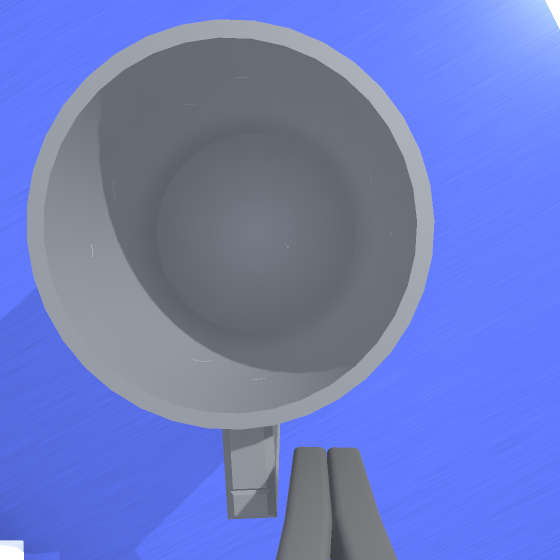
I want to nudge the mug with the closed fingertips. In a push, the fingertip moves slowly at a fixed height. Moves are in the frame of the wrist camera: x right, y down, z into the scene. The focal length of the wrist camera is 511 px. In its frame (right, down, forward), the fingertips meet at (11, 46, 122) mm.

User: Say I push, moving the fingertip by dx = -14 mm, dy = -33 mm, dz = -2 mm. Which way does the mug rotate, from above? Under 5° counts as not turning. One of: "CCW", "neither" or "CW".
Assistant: neither

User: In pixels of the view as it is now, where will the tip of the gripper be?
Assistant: (267, 337)

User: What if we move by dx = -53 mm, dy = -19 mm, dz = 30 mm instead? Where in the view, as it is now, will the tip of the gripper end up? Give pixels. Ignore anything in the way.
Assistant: (139, 372)

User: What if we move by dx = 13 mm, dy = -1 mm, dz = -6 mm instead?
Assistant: (387, 479)
